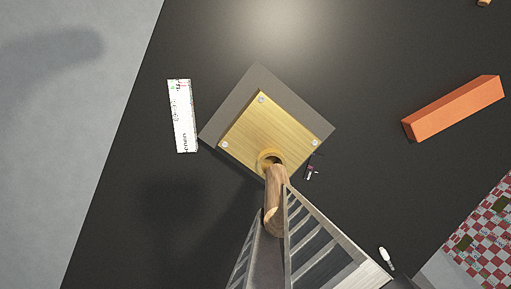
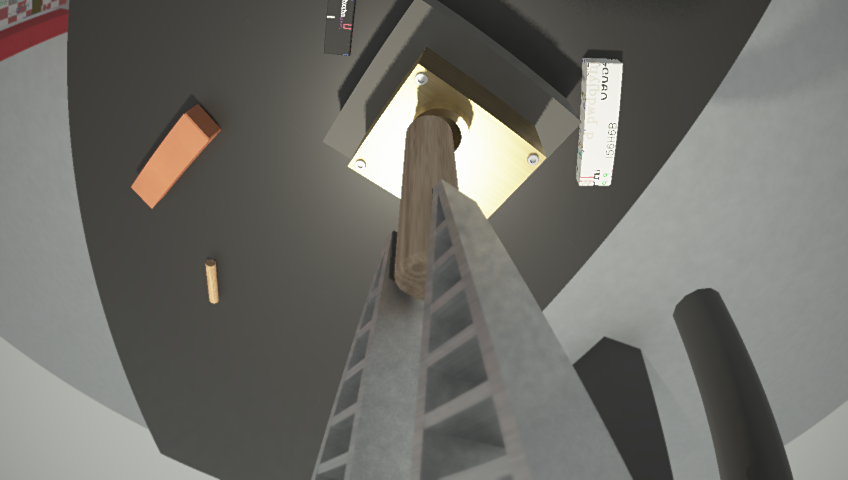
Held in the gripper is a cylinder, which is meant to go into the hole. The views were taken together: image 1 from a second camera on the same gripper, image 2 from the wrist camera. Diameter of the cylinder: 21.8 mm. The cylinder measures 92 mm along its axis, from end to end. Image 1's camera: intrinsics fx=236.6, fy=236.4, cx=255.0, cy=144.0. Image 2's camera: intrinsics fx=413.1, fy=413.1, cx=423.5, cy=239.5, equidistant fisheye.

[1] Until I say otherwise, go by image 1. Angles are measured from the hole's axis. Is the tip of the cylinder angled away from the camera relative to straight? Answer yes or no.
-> yes
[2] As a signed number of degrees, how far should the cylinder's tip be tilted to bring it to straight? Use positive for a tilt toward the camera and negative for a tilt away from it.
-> +6°
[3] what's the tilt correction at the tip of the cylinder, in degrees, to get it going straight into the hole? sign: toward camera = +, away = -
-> +6°
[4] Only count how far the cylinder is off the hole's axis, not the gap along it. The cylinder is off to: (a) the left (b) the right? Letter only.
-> b
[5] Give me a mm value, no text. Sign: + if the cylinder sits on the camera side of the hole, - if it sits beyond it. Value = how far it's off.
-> -6
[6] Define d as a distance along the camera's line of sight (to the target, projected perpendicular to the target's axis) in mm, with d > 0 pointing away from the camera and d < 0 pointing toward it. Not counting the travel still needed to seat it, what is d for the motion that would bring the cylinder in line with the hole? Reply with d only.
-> -6
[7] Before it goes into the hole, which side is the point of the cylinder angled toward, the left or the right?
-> It's angled toward the right.
